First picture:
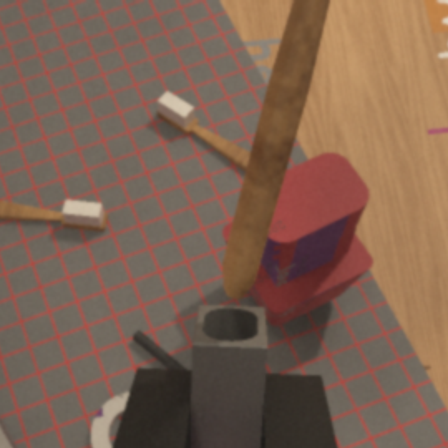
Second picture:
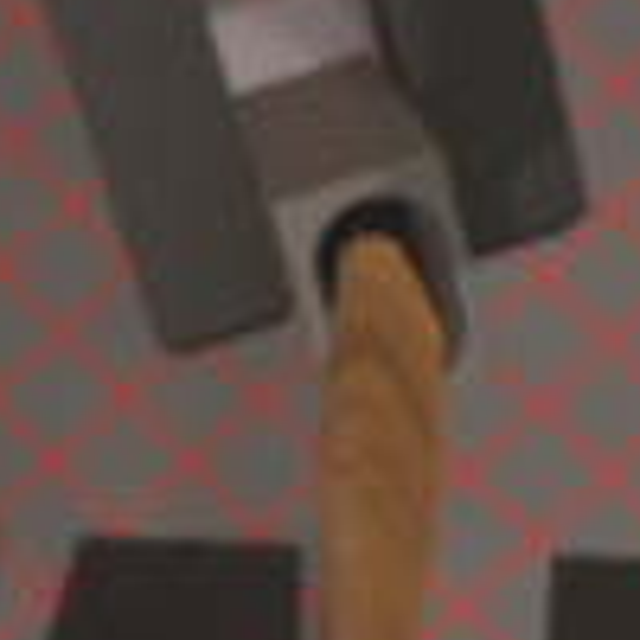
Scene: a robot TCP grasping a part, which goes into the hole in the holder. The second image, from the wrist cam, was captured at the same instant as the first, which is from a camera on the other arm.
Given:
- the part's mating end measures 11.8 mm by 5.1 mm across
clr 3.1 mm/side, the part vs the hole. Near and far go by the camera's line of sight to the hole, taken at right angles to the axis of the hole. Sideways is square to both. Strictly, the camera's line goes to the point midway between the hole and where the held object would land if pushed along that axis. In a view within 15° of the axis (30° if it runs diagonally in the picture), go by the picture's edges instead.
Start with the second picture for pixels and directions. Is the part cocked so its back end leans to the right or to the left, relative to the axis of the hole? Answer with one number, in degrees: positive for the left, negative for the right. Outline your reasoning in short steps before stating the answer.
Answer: Leading end at (393,284)
50 mm back along its center line: (368,579)
If it were straight, that would be at (530,538)
The difference has a component of 162.6 px to the left
At about 16.07 px/mm, that's 162.6 / 16.07 = 10.1 mm
Its back end leans asin(10.1 / 50) = 12° that way, so its leading end points to the right
=> 12

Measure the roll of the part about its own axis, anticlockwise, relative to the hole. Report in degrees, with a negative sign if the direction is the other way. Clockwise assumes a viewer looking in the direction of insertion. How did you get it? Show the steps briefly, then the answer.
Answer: Across its leading end, its midline runs from (376,291) to (410,276)
Matched to the hole, that would run from (375,288) to (412,279)
So it's rolled about 11° anticlockwise
=> 11

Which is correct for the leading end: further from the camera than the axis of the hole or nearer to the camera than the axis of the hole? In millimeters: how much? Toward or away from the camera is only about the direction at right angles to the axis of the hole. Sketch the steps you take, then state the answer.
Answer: The second picture: leading end at (393,284), hole at (390,296)
The first picture: leading end at (232,292), hole at (230,323)
Let g be the gap along the axis, d the offset away from the second picture's camera, and s the offset to the right in the second picture
s ≈ 0.7 mm
In the second picture it looks -0.7 mm out along the axis: 0.36 g + 0.93 d = -0.7
In the first picture it looks 6.1 mm out along the axis: 0.92 g + 0.37 d - 0.08 s = 6.1
Solving: g = 8.3 mm, d = -4.0 mm
=> Nearer, 4.0 mm
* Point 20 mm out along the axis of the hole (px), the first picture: (235,226)
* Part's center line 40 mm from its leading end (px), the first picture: (293,65)
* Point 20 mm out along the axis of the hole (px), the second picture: (434,379)
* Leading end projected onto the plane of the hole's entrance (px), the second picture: (376,252)
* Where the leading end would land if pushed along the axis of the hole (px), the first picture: (230,331)

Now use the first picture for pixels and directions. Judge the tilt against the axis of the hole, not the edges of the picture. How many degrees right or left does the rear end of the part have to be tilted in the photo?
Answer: 12° left.

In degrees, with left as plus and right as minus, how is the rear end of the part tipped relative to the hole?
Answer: -12°
